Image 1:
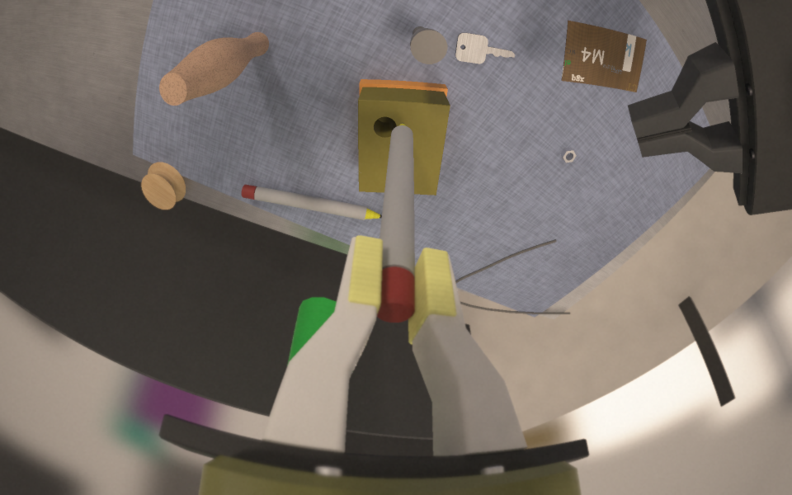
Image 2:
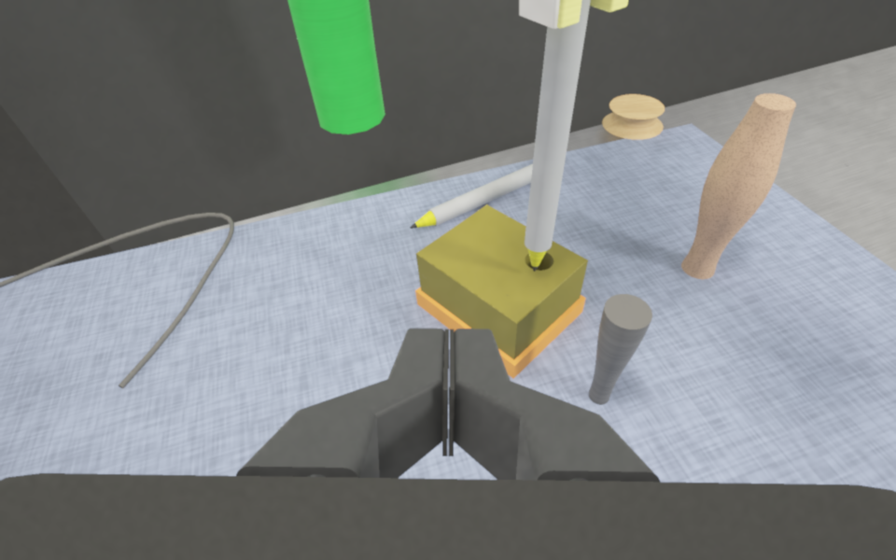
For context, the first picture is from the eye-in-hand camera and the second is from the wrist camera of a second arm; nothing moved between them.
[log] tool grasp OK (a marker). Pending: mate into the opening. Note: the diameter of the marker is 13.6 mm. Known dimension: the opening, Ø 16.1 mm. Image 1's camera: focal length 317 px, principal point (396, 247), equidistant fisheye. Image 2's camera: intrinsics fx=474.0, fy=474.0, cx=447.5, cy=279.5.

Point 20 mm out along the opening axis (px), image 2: (542, 233)
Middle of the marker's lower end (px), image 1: (402, 123)
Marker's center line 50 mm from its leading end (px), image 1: (400, 159)
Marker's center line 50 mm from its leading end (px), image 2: (544, 192)
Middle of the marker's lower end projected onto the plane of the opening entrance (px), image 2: (533, 276)
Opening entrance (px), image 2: (539, 260)
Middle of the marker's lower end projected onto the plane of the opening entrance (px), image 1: (402, 121)

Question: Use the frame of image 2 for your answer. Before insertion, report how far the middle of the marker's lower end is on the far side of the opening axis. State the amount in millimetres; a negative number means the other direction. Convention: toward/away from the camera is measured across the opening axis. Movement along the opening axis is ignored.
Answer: -12.8

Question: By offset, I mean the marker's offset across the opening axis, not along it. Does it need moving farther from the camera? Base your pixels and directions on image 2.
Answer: Yes.

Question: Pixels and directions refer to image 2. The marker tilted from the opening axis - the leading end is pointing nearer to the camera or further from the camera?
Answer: Nearer

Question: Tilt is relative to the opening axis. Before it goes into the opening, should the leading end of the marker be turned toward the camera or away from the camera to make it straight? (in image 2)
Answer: away
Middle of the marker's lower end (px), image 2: (534, 270)
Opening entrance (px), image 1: (385, 127)

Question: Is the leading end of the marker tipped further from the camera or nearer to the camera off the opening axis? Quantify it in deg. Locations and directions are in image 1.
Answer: Nearer, 0.3 degrees

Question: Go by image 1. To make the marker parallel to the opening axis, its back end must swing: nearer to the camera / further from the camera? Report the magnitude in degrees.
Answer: Nearer, 0.3 degrees

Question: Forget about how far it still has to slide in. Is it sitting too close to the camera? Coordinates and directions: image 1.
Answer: Yes

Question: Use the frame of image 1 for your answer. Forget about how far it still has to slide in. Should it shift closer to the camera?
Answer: No

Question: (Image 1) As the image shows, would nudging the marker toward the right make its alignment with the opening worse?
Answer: Yes

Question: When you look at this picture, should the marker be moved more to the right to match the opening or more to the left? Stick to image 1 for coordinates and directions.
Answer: left
